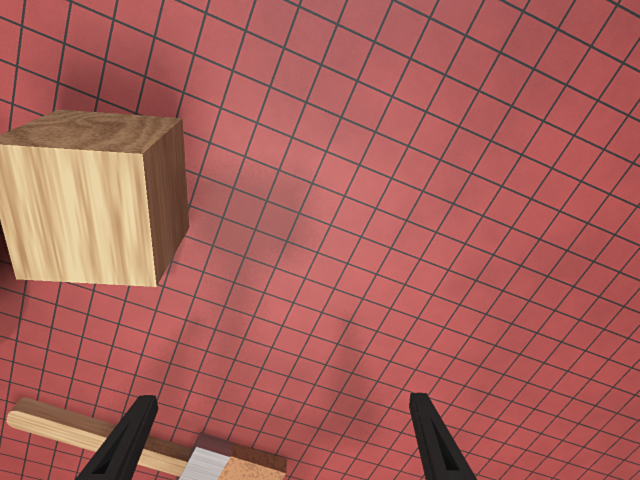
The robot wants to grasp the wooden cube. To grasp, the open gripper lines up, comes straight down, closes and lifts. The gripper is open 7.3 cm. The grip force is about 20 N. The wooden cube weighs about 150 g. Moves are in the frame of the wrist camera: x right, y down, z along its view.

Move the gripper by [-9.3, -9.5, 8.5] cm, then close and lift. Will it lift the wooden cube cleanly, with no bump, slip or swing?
Yes.
